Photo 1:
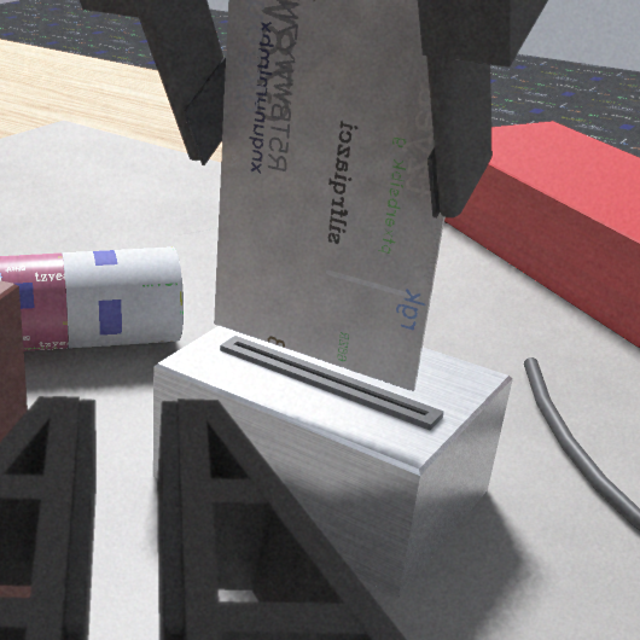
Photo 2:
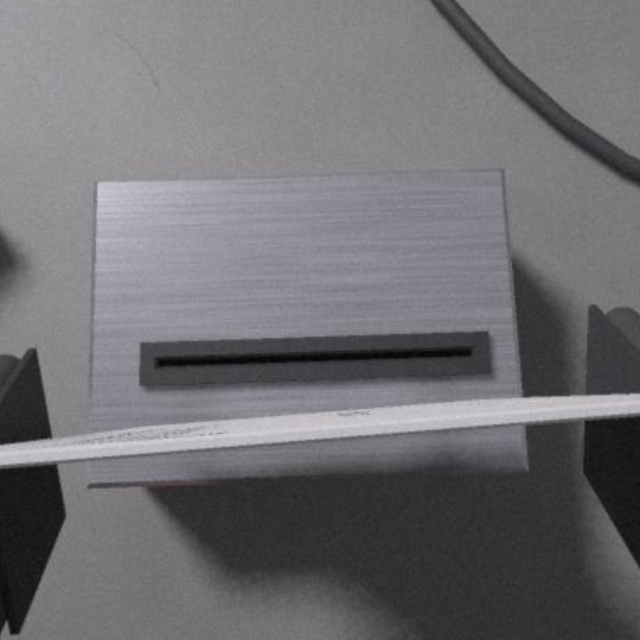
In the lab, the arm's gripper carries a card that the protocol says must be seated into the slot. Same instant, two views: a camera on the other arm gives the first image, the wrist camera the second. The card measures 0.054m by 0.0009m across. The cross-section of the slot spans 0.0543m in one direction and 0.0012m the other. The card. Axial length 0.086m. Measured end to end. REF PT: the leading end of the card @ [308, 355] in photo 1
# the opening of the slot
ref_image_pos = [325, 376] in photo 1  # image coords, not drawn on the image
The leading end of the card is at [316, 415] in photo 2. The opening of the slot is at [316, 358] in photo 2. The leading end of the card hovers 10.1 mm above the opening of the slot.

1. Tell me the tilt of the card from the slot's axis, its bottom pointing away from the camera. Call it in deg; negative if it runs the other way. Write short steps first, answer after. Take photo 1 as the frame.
If it were straight, the card would be seen about 61° from end-on
It's seen about 61° from end-on
Its top leans 61 - 61 = 0°
Final answer: 0

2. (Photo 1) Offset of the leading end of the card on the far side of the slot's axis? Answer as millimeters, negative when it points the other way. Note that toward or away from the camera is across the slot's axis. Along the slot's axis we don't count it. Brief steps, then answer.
Bottom at [308, 355], slot at [325, 376]
Gap along the axis ≈ 10.1 mm
Pushed straight in, it lands at [304, 391]
Its miss has a component of 17.2 px toward the camera
Scale that way ≈ 2.04 px/mm
Offset = 17.2 / 2.04 = 8.4 mm
Final answer: -8.4

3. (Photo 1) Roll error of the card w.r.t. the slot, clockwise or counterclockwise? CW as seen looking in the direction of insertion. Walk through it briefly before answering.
Across its bottom, its midline runs from [219, 325] to [408, 389]
Matched to the slot, that would run from [221, 324] to [406, 391]
So it's rolled about 3° counterclockwise
Final answer: counterclockwise
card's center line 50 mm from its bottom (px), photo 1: [329, 155]
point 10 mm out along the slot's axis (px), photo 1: [329, 341]
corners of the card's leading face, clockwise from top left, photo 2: [153, 425], [476, 399], [477, 405], [153, 431]
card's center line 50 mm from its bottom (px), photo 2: [321, 421]
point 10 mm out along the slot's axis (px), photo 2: [316, 354]
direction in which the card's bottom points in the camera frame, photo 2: [-0.03, 0.21, 0.98]
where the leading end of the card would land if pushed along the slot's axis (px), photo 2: [316, 415]
